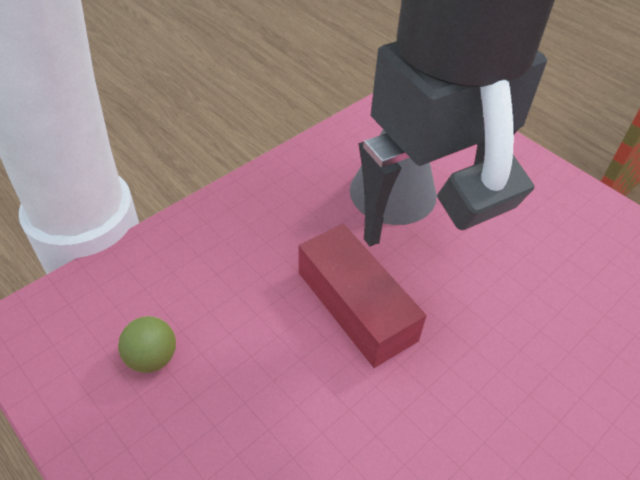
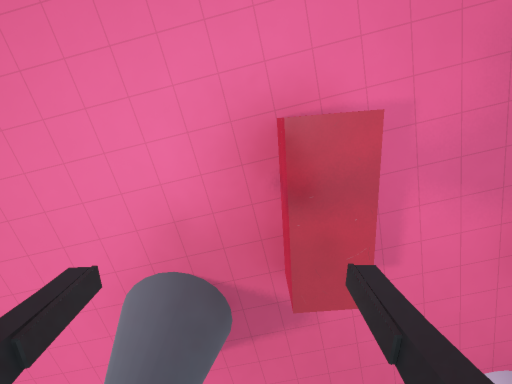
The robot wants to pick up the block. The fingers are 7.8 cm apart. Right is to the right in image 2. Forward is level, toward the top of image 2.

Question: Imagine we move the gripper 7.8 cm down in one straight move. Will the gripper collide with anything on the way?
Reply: Yes.
